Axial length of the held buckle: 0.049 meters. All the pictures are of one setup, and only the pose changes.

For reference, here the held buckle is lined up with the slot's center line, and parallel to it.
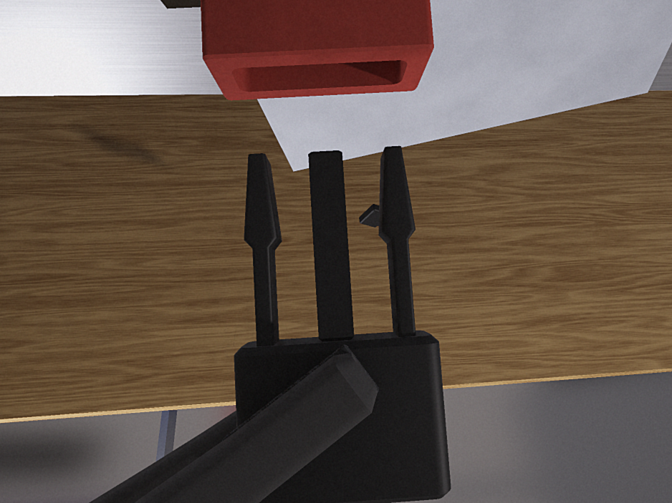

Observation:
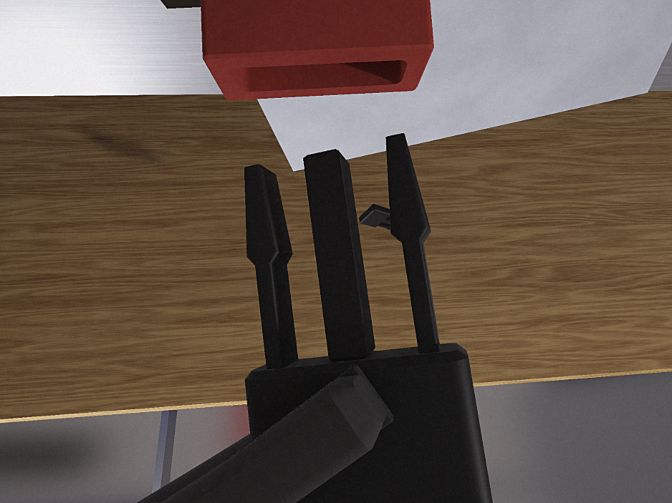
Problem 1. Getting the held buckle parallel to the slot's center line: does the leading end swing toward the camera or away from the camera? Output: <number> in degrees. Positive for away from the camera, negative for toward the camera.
-2
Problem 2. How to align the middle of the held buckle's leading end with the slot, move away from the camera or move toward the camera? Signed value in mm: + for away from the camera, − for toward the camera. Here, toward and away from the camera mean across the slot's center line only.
+5
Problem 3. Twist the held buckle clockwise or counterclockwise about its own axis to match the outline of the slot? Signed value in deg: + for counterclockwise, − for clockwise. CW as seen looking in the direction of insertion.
-15

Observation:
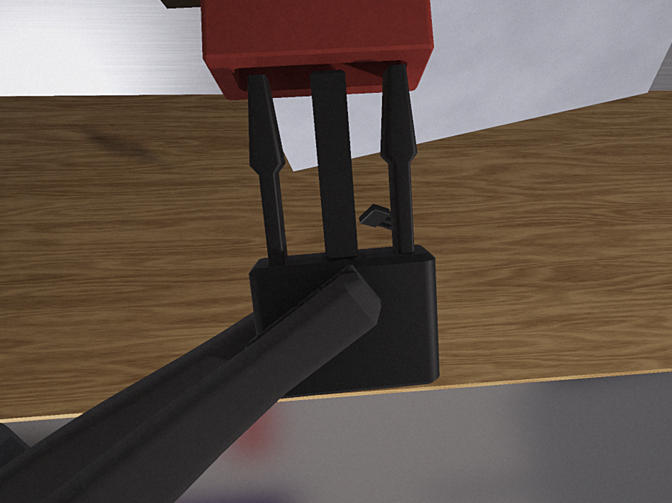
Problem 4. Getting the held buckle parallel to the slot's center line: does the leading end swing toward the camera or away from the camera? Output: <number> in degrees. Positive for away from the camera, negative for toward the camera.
+16
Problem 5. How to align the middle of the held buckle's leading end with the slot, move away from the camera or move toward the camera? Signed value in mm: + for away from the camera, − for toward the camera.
+3
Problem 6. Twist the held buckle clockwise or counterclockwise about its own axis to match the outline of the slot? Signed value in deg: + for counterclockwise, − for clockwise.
+1

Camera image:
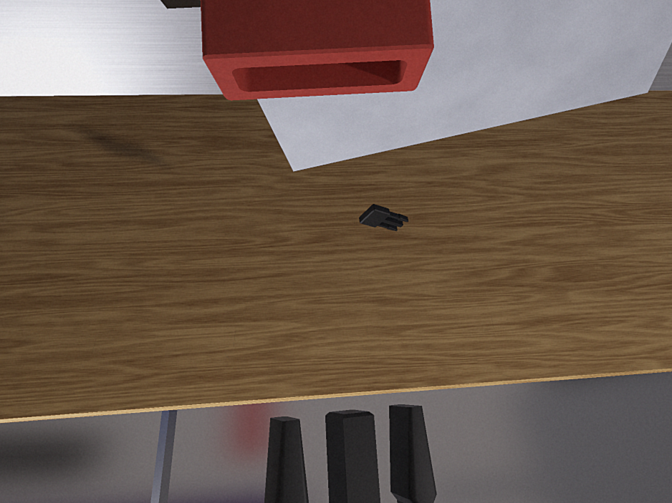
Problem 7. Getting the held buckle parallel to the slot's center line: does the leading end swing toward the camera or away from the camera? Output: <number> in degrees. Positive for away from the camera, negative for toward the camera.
-11
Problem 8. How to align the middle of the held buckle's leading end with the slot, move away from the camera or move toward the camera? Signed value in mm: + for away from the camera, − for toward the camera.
-2
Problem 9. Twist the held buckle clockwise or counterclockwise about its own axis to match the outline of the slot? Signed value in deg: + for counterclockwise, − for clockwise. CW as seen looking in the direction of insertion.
+25

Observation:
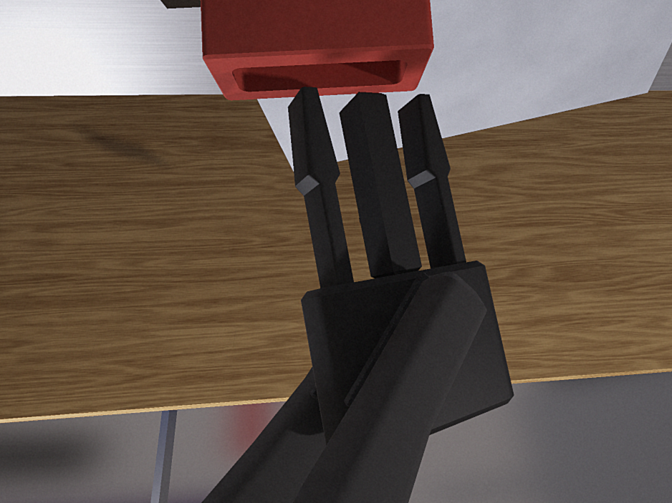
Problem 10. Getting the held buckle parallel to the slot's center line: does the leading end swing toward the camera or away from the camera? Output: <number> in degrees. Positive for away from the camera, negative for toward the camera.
-1
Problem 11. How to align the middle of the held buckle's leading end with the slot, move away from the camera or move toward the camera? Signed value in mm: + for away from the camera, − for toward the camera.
0
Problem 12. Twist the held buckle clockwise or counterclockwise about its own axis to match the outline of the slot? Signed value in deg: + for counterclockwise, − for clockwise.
+25

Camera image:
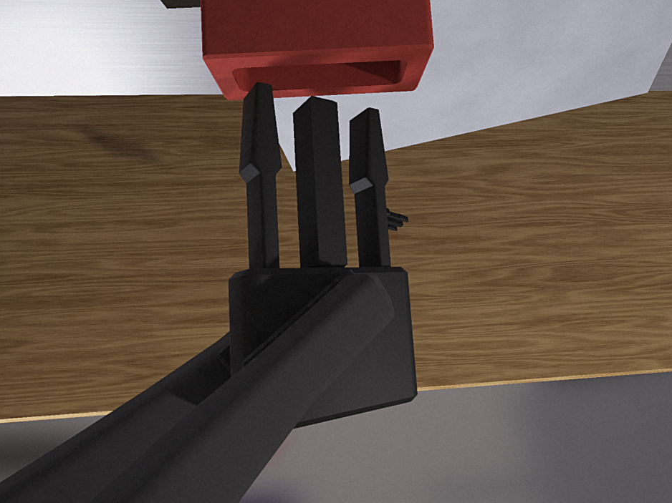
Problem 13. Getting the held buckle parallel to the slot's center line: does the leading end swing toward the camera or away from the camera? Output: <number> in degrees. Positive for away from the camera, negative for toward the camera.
-2
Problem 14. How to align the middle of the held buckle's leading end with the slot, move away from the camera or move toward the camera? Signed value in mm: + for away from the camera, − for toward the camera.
-5
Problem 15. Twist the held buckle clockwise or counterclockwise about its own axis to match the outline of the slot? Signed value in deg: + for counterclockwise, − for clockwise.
+31

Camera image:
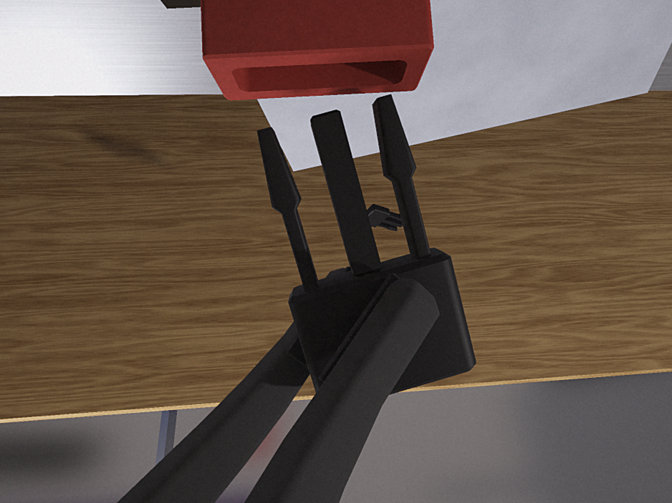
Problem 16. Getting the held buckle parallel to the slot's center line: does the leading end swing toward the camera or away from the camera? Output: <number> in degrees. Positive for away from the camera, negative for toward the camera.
+14
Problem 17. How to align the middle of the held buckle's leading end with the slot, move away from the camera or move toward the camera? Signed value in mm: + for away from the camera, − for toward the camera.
-5
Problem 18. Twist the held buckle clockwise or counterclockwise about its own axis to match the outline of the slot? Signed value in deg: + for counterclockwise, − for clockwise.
+1
